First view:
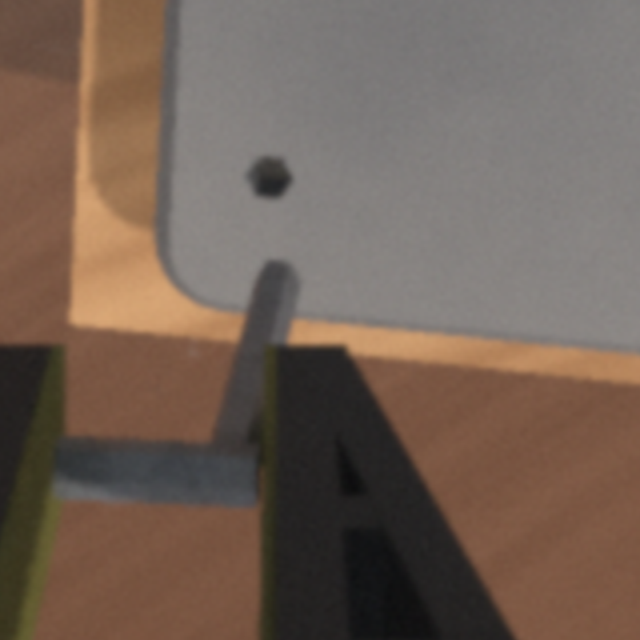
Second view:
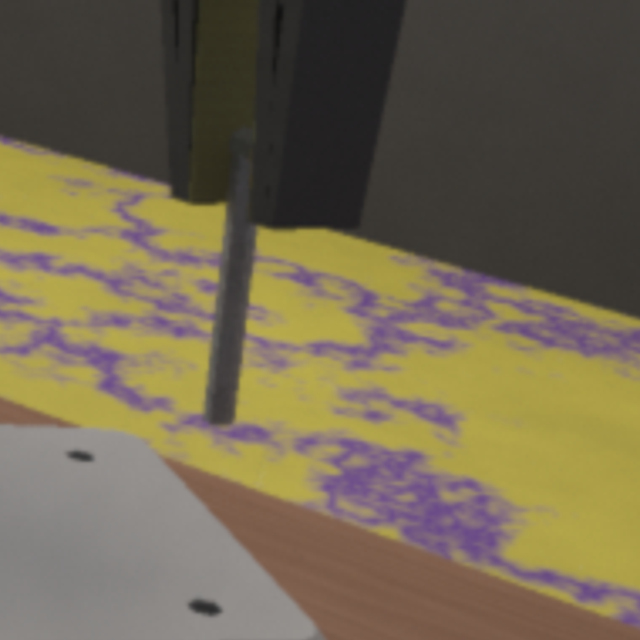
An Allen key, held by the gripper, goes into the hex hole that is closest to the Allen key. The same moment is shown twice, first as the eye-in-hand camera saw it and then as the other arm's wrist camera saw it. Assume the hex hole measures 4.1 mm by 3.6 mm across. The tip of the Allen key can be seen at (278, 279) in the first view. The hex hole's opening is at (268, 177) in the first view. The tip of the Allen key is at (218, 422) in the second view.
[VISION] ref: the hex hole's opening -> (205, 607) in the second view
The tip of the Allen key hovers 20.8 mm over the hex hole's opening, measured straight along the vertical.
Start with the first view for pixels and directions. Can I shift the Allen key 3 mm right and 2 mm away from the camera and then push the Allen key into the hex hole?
No. That move goes the wrong way. Swing the Allen key's rear end 4 degrees away from the camera, pivoting on its tip. Turn it 3 degrees clockwise, as seen from its rear end. Move the Allen key 3 mm left and 2 mm away from the camera. Then slide it straight in.
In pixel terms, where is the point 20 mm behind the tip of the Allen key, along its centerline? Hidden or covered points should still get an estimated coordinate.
(248, 398)
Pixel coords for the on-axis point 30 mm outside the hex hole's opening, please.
(220, 350)
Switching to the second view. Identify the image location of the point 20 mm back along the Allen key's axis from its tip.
(238, 243)
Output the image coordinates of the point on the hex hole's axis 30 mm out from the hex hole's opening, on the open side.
(255, 352)
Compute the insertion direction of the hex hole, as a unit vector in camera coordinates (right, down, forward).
[-0.16, 0.94, 0.31]
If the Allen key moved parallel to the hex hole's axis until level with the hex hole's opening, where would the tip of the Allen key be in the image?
(185, 594)
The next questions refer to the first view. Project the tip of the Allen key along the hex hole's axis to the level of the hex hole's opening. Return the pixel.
(304, 168)
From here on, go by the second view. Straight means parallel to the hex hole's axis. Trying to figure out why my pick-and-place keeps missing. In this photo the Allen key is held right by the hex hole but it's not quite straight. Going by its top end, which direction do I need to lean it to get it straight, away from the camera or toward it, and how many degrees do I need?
Away from the camera, 2°
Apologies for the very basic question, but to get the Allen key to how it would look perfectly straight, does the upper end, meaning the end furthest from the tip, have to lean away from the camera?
Yes
